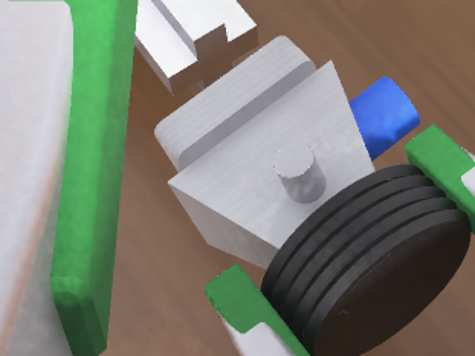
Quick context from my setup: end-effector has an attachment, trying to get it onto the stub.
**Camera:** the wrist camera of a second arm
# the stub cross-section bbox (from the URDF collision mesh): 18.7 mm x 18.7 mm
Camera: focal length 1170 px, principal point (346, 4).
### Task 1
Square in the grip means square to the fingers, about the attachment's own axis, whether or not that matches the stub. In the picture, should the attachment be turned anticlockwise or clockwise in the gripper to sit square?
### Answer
clockwise
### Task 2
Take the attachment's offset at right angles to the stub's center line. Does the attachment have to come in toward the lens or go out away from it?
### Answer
out
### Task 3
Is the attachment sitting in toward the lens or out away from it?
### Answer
in
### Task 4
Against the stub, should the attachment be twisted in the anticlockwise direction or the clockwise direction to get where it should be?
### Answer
clockwise
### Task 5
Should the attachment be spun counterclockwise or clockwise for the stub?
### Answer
Clockwise
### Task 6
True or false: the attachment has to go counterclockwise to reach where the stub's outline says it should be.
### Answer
False.
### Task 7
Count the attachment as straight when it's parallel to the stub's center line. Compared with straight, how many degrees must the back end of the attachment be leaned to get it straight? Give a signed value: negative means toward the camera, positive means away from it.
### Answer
+12°
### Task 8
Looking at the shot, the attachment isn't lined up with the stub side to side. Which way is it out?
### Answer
Left
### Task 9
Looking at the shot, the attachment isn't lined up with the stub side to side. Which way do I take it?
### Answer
Right
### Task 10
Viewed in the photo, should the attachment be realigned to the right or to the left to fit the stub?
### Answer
Right
